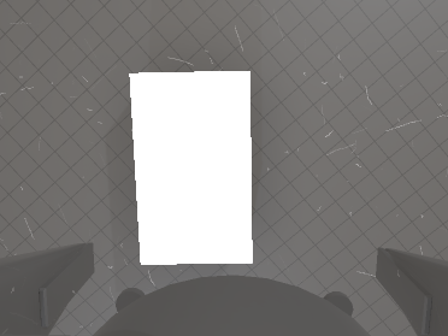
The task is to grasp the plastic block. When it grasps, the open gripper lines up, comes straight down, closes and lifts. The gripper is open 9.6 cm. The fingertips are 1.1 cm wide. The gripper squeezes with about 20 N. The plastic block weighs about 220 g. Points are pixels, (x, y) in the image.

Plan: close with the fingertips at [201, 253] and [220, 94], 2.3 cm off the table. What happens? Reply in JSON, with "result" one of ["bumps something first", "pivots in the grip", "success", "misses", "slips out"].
{"result": "bumps something first"}
